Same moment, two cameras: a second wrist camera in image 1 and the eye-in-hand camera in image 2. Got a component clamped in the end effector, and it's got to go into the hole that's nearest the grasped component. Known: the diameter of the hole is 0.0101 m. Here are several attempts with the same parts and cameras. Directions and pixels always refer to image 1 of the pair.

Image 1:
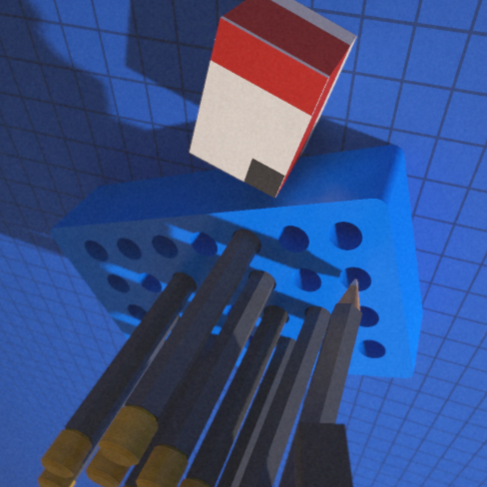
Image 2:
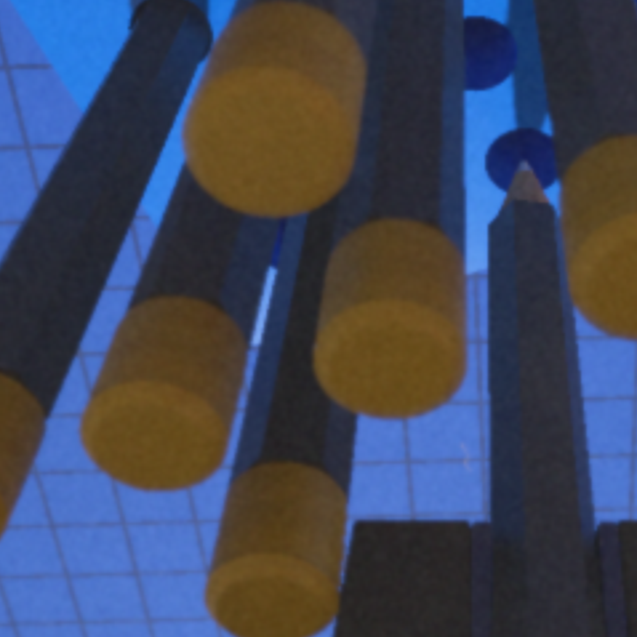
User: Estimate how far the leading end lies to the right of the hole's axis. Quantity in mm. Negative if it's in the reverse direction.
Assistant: 0.2
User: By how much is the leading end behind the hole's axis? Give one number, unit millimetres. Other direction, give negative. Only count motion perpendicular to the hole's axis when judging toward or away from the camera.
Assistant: 0.0
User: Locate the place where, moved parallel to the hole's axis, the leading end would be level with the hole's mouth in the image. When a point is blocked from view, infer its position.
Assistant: [355, 279]
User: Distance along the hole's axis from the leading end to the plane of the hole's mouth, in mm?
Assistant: 0.2 mm

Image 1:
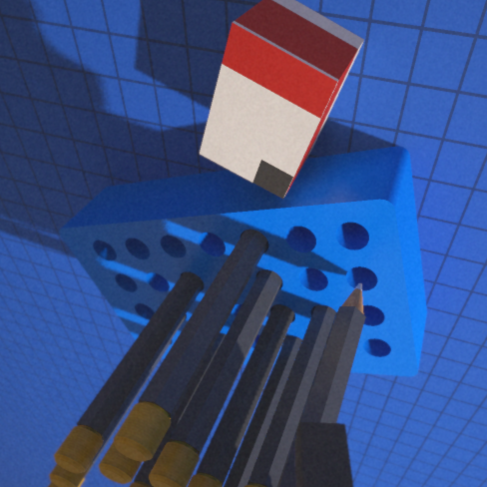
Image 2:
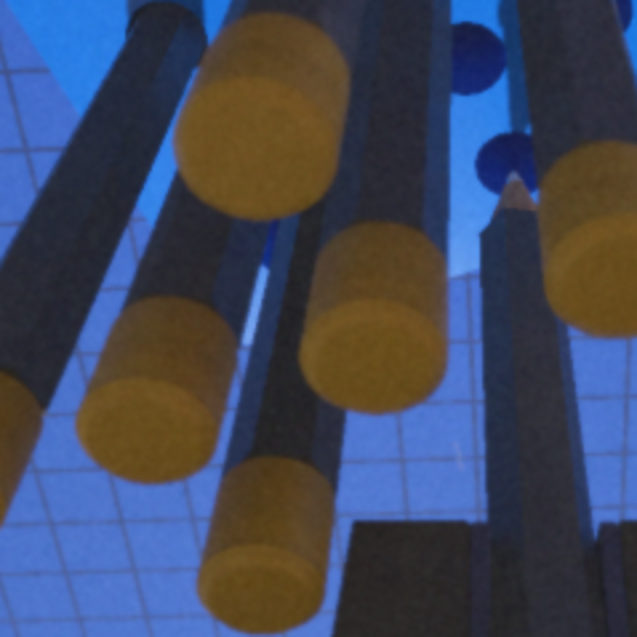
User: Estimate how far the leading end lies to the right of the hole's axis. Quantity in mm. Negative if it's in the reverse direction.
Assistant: 0.0
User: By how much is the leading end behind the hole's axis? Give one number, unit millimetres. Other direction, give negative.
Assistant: 0.1
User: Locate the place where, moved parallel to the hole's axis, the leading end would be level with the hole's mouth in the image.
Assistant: [361, 279]
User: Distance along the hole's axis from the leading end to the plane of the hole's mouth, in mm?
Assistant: 2.5 mm
